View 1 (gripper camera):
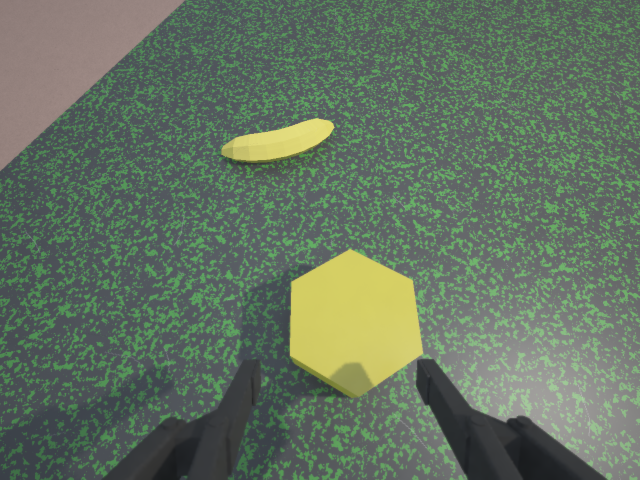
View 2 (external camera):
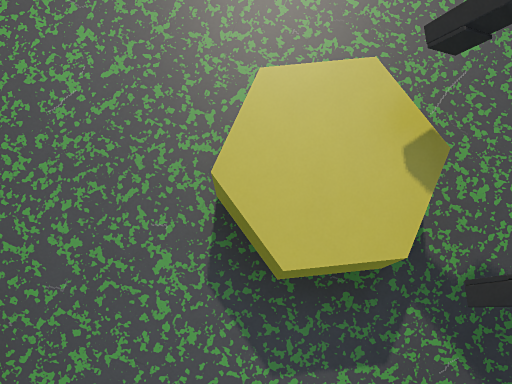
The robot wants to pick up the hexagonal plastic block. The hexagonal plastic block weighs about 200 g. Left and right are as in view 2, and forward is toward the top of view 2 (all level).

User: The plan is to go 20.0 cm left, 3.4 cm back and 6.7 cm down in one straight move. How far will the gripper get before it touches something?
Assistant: About 18.7 cm
